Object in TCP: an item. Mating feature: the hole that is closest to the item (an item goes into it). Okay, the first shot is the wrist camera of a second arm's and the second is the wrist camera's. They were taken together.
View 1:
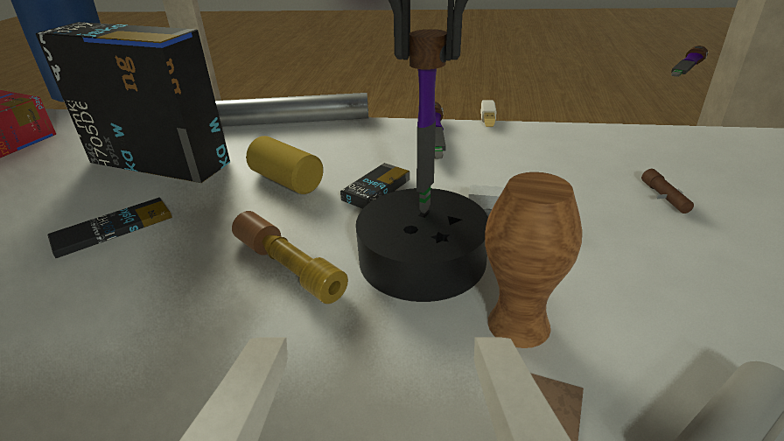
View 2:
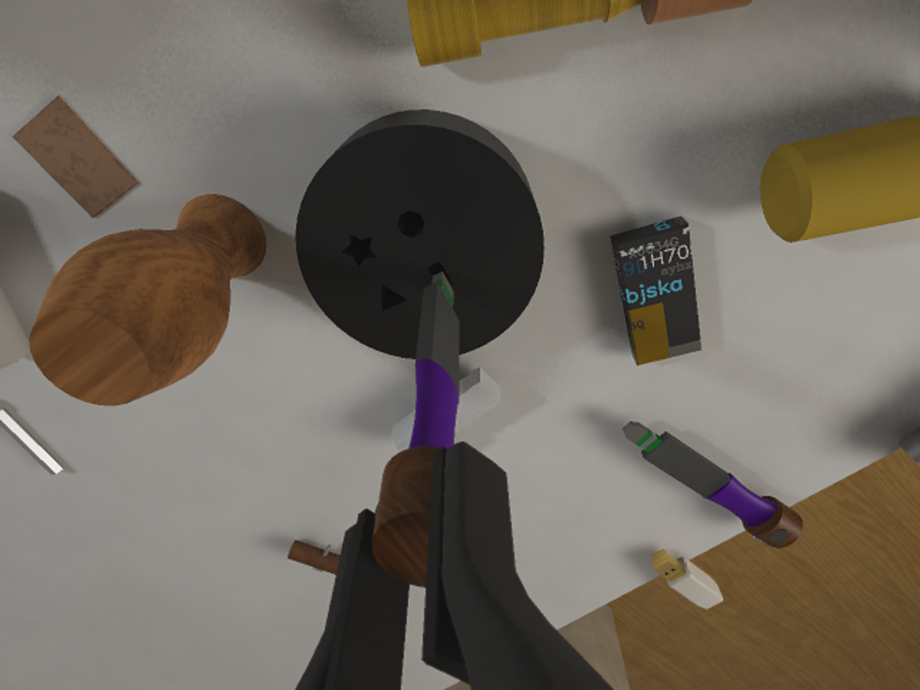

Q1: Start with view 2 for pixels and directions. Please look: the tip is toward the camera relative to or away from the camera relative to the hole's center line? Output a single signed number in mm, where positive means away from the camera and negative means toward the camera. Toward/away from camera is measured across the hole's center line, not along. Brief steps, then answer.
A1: View 2: tip at [443, 279], hole at [440, 275]
View 1: tip at [424, 211], hole at [424, 213]
Let g be the gap along the axis, d the offset away from view 2's camera, and s the offset to the right in view 2
s ≈ 1.0 mm
In view 2 it looks 0.9 mm out along the axis: 0.41 g + 0.91 d - 0.01 s = 0.9
In view 1 it looks 0.9 mm out along the axis: 0.84 g + 0.29 d + 0.46 s = 0.9
Solving: g = 0.2 mm, d = 0.9 mm
Answer: 0.9

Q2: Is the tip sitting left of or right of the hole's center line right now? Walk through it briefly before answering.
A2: Tip at [443, 279], hole at [440, 275]
Gap along the axis ≈ 0.2 mm
Pushed straight in, it lands at [443, 278]
Its miss has a component of 3.7 px right
Scale that way ≈ 3.65 px/mm
Offset = 3.7 / 3.65 = 1.0 mm
Answer: Right

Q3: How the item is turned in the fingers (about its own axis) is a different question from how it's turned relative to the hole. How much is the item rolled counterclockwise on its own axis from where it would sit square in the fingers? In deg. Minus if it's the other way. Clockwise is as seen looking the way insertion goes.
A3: -21

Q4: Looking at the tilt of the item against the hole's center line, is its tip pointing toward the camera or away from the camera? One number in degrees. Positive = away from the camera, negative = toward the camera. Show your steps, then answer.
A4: Tip at [443, 279]
50 mm back along its center line: [437, 391]
If it were straight, that would be at [433, 385]
The difference has a component of 6.0 px away from the camera
At about 4.1 px/mm, that's 6.0 / 4.1 = 1.5 mm
Its tail end leans asin(1.5 / 50) = 2° that way, so its tip points toward the camera
Answer: -2

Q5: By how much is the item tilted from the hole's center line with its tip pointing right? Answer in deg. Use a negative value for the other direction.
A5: -1

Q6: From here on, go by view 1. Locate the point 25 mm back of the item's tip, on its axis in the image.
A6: [425, 167]

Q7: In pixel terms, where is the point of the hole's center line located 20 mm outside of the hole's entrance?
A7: [424, 178]

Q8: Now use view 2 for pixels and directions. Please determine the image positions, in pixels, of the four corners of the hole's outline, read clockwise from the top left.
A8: [427, 267], [439, 261], [452, 284], [440, 289]

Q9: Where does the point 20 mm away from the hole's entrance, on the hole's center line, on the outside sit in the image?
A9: [436, 309]

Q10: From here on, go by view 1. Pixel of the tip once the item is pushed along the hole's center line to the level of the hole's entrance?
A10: [424, 211]
